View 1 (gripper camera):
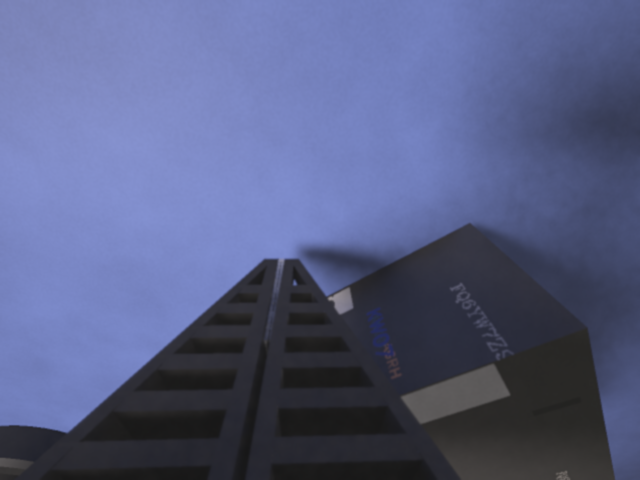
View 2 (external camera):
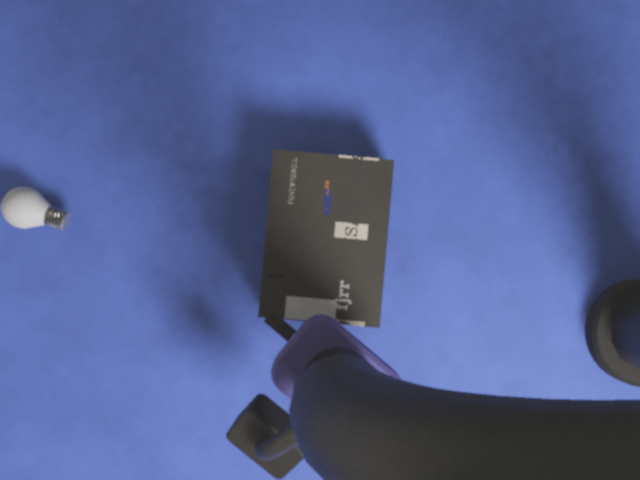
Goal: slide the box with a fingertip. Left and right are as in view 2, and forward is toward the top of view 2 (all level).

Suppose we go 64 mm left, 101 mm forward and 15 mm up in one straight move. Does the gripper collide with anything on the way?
Yes.
